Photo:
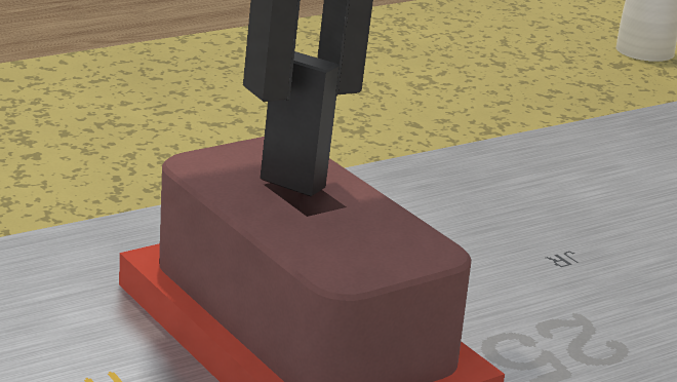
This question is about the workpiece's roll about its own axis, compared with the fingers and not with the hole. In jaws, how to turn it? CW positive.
+30.7°

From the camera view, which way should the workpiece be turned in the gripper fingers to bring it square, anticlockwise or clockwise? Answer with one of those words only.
clockwise

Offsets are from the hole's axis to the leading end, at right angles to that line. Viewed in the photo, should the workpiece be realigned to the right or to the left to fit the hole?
Right

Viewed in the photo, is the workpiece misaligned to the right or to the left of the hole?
Left

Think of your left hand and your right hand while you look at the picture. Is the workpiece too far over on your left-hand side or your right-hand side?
It's too far over on the left-hand side.

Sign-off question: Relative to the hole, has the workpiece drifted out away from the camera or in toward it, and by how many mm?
Out away from the camera, 5 mm

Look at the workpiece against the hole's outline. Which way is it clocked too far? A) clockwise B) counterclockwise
B

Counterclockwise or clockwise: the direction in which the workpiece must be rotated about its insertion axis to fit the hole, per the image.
clockwise

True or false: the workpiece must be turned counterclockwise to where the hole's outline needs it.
False

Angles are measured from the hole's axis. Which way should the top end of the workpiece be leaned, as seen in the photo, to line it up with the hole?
Left

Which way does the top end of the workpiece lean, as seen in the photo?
Right
